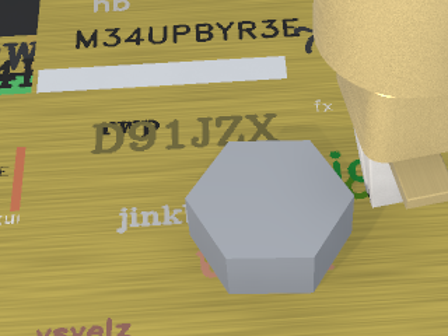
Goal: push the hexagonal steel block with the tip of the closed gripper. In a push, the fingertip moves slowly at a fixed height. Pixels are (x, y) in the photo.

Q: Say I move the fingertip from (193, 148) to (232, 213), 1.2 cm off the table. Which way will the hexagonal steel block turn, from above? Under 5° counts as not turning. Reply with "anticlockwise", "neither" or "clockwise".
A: anticlockwise
